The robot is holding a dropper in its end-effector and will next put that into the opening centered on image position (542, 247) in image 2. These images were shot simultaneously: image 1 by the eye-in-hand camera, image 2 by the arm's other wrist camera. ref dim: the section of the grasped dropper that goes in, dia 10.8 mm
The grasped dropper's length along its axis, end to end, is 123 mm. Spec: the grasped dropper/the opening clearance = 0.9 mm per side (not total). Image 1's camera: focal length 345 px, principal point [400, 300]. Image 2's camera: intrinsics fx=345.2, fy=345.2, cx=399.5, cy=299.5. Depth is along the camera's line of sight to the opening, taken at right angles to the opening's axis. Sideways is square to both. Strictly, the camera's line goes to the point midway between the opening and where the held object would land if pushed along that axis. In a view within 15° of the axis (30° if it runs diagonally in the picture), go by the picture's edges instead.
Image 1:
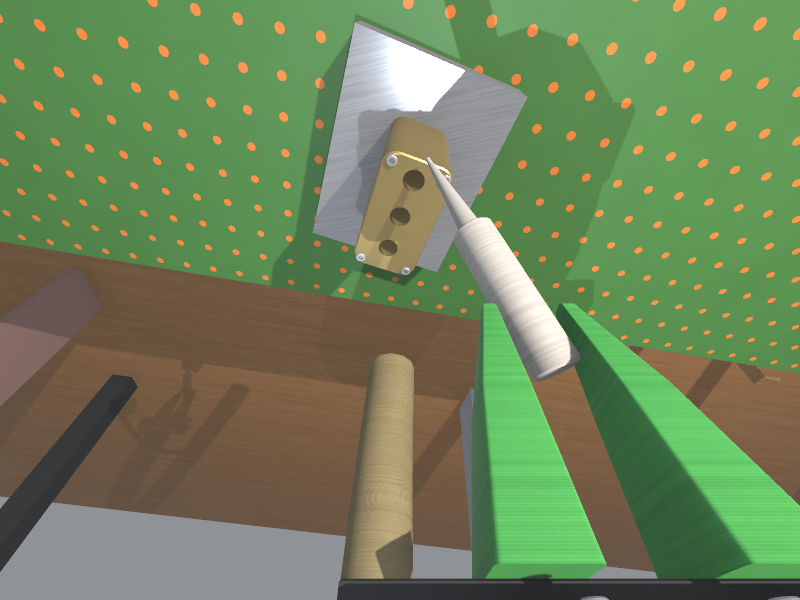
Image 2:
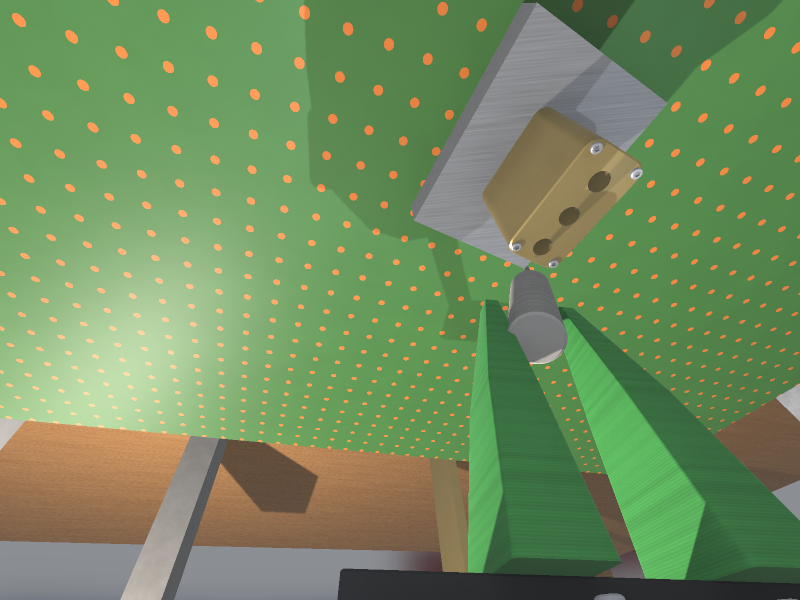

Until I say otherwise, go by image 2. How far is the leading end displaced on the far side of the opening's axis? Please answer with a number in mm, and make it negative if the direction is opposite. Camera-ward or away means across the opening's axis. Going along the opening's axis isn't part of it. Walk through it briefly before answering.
Image 2: leading end at [527, 268], opening at [542, 247]
Image 1: leading end at [427, 158], opening at [413, 180]
Let g be the gap along the axis, d the offset away from image 2's camera, and s the offset to the right in image 2
s ≈ -15.0 mm
In image 2 it looks 6.2 mm out along the axis: 0.64 g + 0.76 d + 0.04 s = 6.2
In image 1 it looks -11.3 mm out along the axis: 0.37 g - 0.63 d + 0.68 s = -11.3
Solving: g = 5.0 mm, d = 4.7 mm
Final answer: 4.7

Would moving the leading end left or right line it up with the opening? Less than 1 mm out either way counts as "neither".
right

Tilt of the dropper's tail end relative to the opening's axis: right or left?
left

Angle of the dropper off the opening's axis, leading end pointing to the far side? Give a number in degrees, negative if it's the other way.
31

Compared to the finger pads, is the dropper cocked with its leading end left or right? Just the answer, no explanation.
right
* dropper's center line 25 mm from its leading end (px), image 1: [447, 191]
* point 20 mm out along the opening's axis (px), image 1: [412, 195]
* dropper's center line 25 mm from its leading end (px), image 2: [528, 276]
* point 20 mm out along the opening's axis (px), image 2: [554, 264]
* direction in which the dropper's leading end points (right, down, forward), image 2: [0.31, -0.28, 0.91]
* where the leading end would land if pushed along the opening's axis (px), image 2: [524, 263]
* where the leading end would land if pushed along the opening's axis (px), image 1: [427, 155]

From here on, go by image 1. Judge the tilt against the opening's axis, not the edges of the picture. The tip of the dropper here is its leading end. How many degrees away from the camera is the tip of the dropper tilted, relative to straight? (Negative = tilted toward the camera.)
-21°

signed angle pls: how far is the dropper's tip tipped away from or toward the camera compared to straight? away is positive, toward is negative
-21°

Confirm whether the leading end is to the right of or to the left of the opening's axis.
right

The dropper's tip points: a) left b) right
a
